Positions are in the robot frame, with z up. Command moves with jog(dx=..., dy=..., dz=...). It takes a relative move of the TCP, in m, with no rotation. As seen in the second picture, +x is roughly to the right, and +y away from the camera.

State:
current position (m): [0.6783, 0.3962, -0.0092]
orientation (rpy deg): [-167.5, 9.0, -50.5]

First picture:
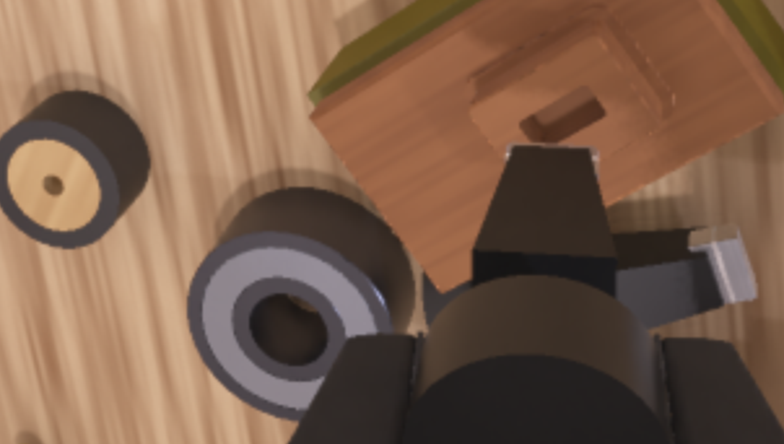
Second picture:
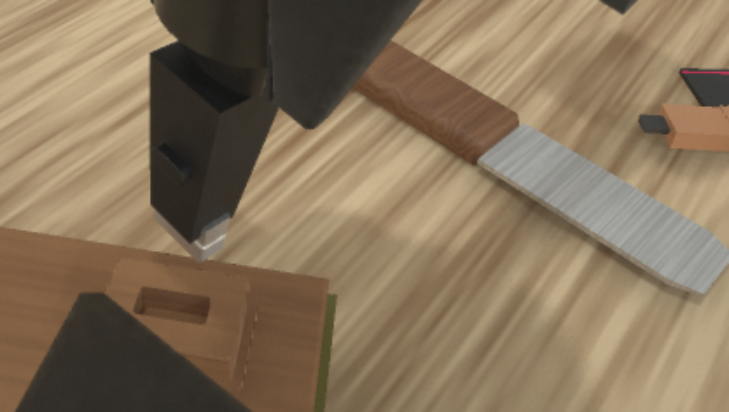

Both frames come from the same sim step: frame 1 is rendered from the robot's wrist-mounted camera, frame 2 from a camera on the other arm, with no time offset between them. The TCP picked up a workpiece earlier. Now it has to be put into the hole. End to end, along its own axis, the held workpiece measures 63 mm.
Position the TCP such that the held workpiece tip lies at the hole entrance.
jog(dx=-0.0028, dy=-0.0012, dz=-0.0185)
